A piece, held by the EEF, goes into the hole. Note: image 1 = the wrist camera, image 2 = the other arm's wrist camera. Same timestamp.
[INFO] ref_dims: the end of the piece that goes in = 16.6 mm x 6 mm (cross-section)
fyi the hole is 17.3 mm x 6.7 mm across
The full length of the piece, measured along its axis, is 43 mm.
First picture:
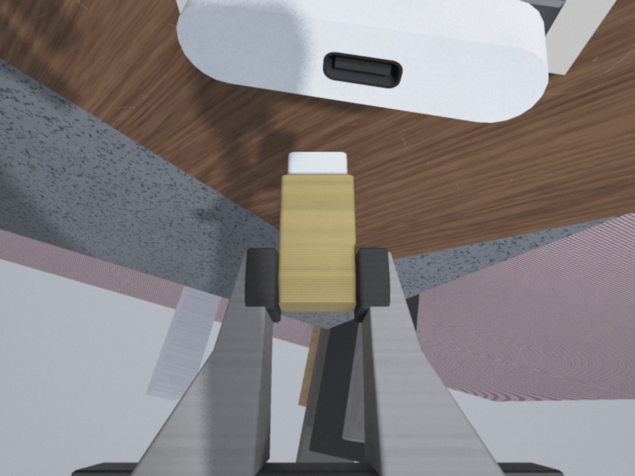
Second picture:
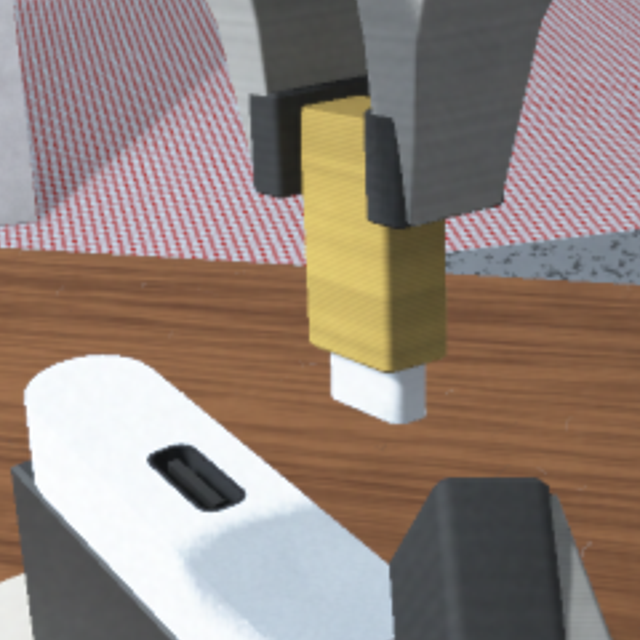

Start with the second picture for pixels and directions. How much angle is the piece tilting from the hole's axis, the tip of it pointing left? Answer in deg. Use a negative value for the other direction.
-2
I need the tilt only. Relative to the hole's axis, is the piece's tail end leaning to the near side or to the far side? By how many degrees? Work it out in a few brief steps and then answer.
Tip at (378, 406)
30 mm back along its center line: (372, 205)
If it were straight, that would be at (382, 219)
The difference has a component of 19.1 px to the far side
At about 3.14 px/mm, that's 19.1 / 3.14 = 6.1 mm
Its tail end leans asin(6.1 / 30) = 12° that way, so its tip points to the near side
Answer: Far side, 12 deg
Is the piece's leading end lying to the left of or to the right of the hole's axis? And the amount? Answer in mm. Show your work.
Tip at (378, 406), hole at (195, 476)
Gap along the axis ≈ 7.1 mm
Pushed straight in, it lands at (377, 447)
Its miss has a component of 182.5 px right
Scale that way ≈ 6.82 px/mm
Offset = 182.5 / 6.82 = 26.8 mm
Answer: Right, 26.8 mm
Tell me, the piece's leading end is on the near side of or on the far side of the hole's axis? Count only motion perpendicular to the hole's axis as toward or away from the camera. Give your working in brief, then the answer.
The second picture: tip at (378, 406), hole at (195, 476)
The first picture: tip at (317, 157), hole at (362, 70)
Let g be the gap along the axis, d the offset away from the second picture's camera, and s the offset to the right in the second picture
s ≈ 26.7 mm
In the second picture it looks 8.8 mm out along the axis: 0.82 g + 0.56 d - 0.04 s = 8.8
In the first picture it looks -7.7 mm across the axis (right is positive): 0.86 d - 0.52 s = -7.7
Solving: g = 7.1 mm, d = 7.2 mm
Answer: Far side
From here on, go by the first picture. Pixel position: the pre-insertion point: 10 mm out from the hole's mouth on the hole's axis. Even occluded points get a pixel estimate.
(356, 101)
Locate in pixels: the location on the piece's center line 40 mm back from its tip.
(317, 293)
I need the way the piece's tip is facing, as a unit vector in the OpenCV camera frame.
[0.00, -0.93, 0.37]
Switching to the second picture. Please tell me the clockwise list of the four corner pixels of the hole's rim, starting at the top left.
(146, 457), (184, 443), (246, 497), (207, 512)
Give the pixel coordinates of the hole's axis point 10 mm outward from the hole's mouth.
(192, 419)
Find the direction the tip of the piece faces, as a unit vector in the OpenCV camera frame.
[0.09, 0.93, 0.36]
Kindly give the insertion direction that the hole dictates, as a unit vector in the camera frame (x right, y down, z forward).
[0.08, 0.84, 0.54]
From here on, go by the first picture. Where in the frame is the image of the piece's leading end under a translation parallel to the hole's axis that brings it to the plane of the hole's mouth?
(321, 138)
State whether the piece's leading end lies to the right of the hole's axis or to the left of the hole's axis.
Left
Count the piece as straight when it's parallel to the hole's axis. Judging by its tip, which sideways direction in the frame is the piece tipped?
Left
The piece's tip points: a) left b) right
a
